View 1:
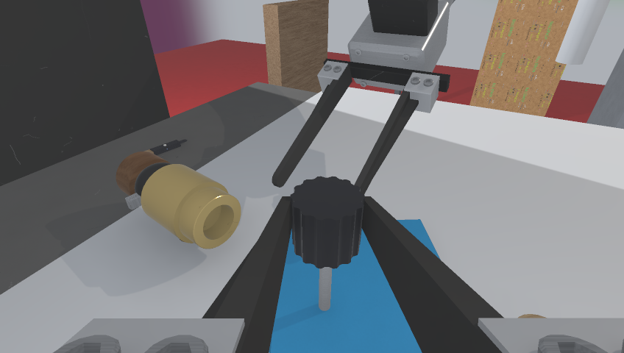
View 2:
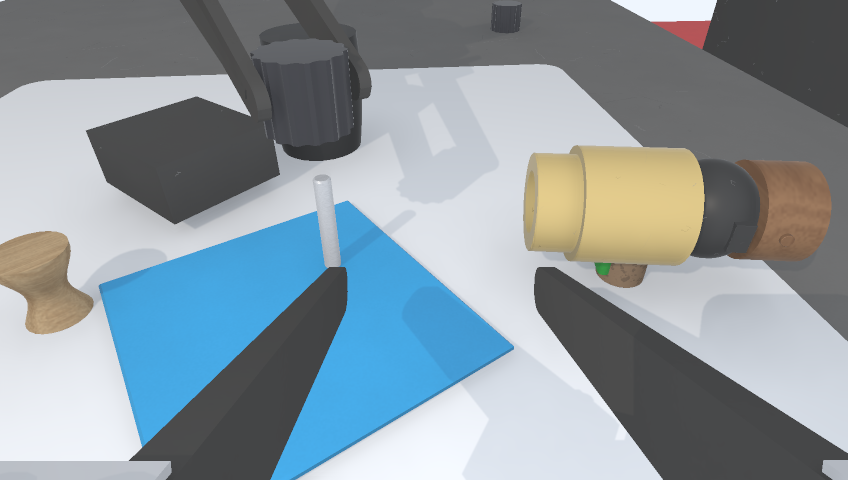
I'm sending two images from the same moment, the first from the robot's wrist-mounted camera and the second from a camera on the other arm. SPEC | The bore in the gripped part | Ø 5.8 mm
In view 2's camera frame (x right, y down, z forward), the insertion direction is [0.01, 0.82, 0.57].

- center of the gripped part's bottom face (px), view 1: [326, 242]
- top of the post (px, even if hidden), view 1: [326, 257]
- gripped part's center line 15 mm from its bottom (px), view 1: [327, 212]
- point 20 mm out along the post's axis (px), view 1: [327, 220]
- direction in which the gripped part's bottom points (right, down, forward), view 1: [0.00, 0.84, 0.54]
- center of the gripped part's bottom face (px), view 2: [309, 128]
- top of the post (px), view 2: [321, 177]
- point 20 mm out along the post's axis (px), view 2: [313, 114]
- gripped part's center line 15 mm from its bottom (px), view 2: [303, 77]
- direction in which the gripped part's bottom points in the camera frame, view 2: [0.00, 0.82, 0.57]
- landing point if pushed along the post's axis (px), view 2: [315, 170]
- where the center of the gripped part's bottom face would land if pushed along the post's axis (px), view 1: [325, 267]
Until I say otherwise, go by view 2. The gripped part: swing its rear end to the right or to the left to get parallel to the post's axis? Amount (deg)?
0°
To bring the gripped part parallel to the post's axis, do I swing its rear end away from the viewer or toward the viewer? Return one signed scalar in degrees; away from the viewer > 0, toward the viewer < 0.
0
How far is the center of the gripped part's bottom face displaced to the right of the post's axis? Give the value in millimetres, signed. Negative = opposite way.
-1.4
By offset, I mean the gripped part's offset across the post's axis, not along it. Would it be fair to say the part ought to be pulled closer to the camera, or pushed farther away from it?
pulled
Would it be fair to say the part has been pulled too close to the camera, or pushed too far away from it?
pushed
